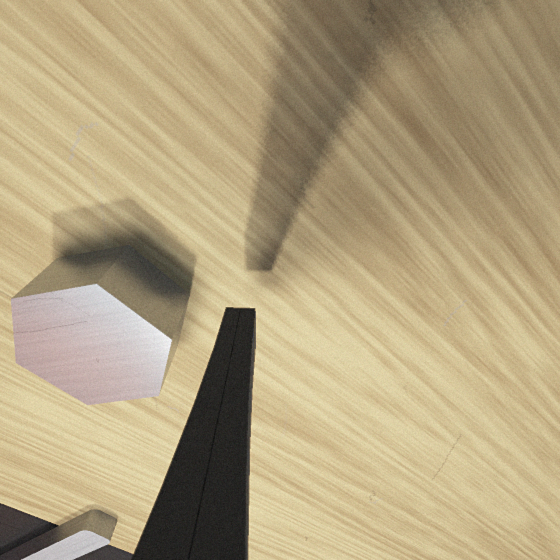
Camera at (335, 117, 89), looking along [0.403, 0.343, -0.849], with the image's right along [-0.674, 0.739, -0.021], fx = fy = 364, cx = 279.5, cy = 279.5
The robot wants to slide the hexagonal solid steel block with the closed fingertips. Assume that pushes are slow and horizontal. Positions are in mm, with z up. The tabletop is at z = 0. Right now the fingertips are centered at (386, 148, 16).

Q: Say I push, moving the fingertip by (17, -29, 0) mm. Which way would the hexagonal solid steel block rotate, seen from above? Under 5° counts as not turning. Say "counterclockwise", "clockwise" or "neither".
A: counterclockwise

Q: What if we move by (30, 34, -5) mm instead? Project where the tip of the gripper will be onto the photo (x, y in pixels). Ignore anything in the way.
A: (266, 418)

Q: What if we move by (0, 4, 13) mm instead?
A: (248, 364)

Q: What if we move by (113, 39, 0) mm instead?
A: (144, 525)
